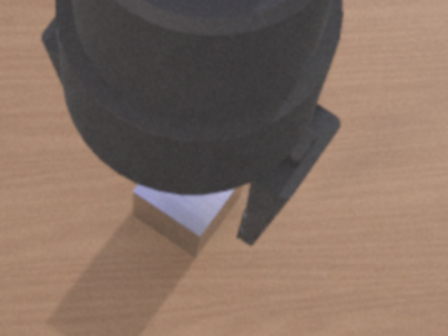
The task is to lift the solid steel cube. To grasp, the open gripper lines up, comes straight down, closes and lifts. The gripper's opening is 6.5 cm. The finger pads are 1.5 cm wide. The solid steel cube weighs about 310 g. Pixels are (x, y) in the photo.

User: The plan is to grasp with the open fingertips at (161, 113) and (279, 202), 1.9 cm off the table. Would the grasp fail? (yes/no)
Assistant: no
